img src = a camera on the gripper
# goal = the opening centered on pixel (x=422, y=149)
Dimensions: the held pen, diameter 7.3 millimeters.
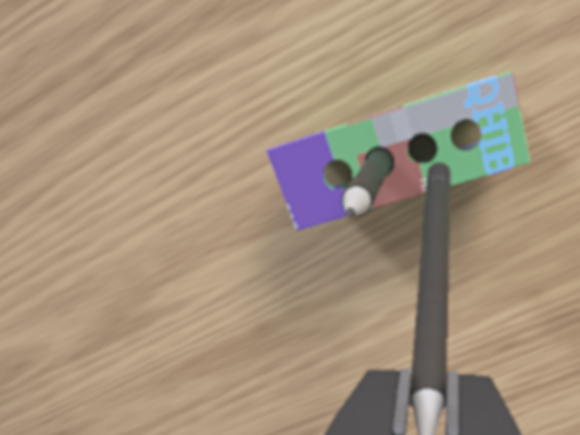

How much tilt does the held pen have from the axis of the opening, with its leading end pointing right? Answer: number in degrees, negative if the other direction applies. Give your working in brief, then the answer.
Leading end at (439, 172)
50 mm back along its center line: (434, 264)
If it were straight, that would be at (436, 210)
The difference has a component of 0.9 px left
At about 4.18 px/mm, that's 0.9 / 4.18 = 0.2 mm
Its rear end leans asin(0.2 / 50) = 0° that way
Answer: 0
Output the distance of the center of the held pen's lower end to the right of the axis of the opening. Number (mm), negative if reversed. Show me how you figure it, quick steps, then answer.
Leading end at (439, 172), opening at (422, 149)
Gap along the axis ≈ 8.0 mm
Pushed straight in, it lands at (439, 167)
Its miss has a component of 17.4 px right
Scale that way ≈ 3.21 px/mm
Offset = 17.4 / 3.21 = 5.4 mm
Answer: 5.4
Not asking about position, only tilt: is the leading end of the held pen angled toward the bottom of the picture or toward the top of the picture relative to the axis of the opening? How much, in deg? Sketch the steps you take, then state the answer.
Leading end at (439, 172)
50 mm back along its center line: (434, 264)
If it were straight, that would be at (436, 210)
The difference has a component of 56.5 px toward the bottom of the picture
At about 4.17 px/mm, that's 56.5 / 4.17 = 13.5 mm
Its rear end leans asin(13.5 / 50) = 16° that way, so its leading end points toward the top of the picture
Answer: Up, 16°
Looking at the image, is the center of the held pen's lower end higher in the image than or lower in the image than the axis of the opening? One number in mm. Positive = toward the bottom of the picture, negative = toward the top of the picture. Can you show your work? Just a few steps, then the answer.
Leading end at (439, 172), opening at (422, 149)
Gap along the axis ≈ 8.0 mm
Pushed straight in, it lands at (439, 167)
Its miss has a component of 18.5 px toward the bottom of the picture
Scale that way ≈ 3.41 px/mm
Offset = 18.5 / 3.41 = 5.4 mm
Answer: 5.4
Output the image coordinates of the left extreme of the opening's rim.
(406, 149)
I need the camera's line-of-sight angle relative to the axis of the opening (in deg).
8°
